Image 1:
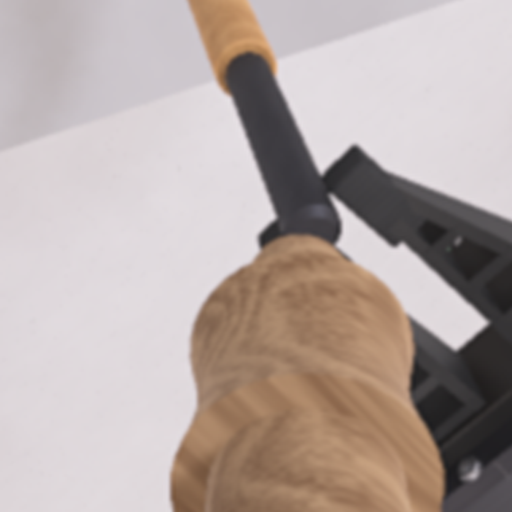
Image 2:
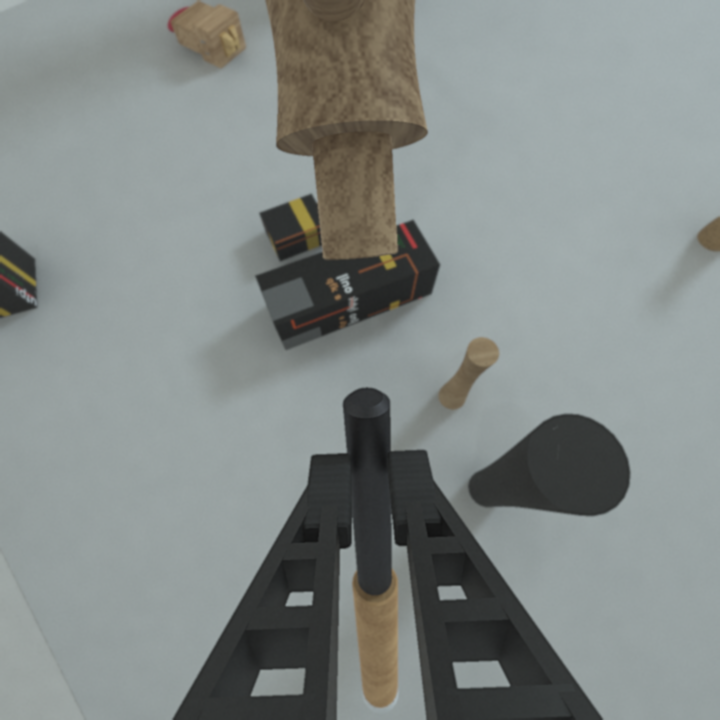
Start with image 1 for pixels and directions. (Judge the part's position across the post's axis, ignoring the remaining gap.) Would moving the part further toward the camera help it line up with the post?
No

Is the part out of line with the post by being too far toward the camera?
Yes

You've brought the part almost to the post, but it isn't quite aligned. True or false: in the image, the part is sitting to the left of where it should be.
True

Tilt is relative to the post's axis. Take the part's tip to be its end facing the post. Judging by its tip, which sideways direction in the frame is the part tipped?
Right

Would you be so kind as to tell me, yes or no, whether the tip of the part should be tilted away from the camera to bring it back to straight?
No

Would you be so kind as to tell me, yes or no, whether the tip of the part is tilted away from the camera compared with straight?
Yes

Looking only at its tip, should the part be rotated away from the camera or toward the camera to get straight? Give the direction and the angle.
Toward the camera, 12.1°
